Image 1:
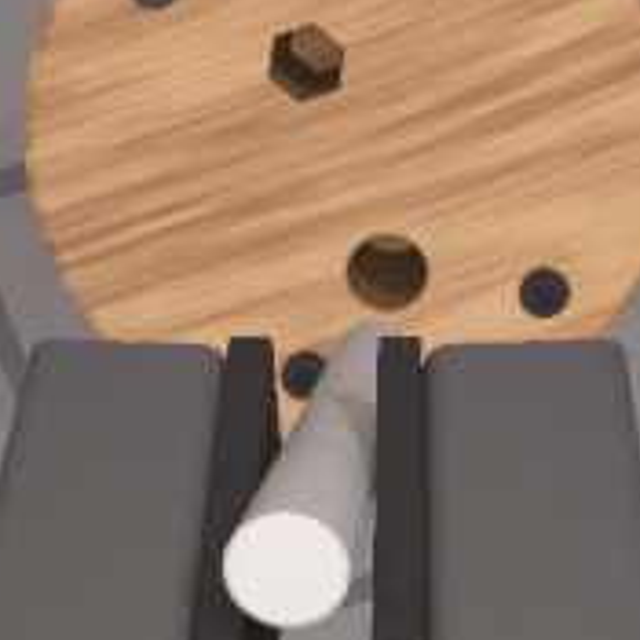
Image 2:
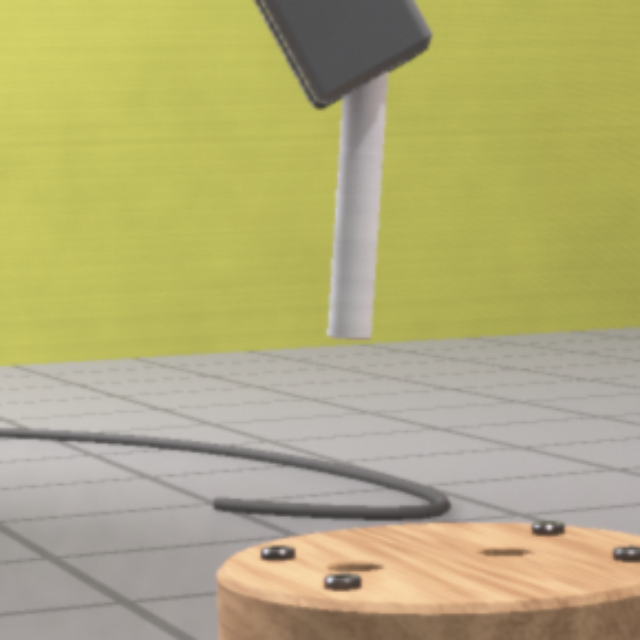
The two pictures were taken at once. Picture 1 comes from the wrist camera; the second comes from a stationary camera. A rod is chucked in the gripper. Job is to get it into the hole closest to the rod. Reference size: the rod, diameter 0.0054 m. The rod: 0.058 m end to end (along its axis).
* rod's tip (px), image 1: (374, 353)
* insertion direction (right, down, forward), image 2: [0.03, 1.00, 0.08]
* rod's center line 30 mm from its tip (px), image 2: (364, 100)
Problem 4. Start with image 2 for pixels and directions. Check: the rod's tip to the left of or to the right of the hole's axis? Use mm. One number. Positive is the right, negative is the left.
0.0
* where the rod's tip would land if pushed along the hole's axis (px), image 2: (356, 565)
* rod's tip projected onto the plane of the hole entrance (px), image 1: (382, 272)
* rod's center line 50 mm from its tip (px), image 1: (305, 524)
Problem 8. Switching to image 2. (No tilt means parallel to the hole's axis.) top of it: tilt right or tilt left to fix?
left
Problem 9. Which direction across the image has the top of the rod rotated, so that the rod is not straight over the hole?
Right
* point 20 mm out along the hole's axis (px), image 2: (351, 409)
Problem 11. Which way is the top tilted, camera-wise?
Away from the camera.
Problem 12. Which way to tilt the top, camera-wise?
Toward the camera.
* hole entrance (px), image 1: (387, 272)
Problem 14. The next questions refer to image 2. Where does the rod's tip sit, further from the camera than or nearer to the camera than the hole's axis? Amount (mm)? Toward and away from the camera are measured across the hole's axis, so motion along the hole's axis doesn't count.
further, 0.4 mm
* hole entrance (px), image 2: (356, 566)
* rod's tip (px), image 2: (349, 338)
